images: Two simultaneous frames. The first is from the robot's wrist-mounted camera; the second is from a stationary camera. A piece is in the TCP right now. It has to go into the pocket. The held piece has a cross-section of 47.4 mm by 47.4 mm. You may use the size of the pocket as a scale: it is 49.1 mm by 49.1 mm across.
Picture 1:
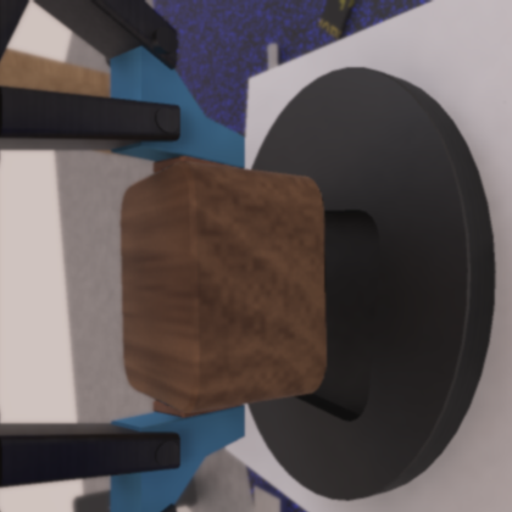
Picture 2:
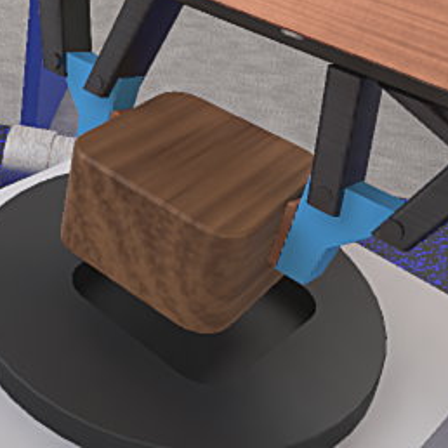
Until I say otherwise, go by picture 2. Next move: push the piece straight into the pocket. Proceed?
No. Swing the piece's back end 2 degrees left, pivoting on its leading end. Turn it 6 degrees clockwise, as seen from its back end. Shift the piece 5.3 mm right and 1.5 mm towards the camera. Then slide it straight in.
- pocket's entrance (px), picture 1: [316, 308]
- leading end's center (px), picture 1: [274, 285]
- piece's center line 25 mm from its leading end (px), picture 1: [165, 287]
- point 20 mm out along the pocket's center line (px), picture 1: [239, 308]
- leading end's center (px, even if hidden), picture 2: [179, 245]
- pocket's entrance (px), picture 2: [193, 289]
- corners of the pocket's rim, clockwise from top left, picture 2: [56, 276], [180, 208], [330, 302], [210, 398]
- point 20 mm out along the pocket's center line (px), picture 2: [205, 224]
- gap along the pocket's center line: 11.0 mm
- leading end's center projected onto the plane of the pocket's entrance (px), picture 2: [173, 280]
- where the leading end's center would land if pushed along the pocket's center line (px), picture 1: [314, 286]
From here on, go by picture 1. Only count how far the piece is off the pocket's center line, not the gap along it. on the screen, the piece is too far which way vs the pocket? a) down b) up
b
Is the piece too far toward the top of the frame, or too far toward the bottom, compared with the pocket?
Too far toward the top
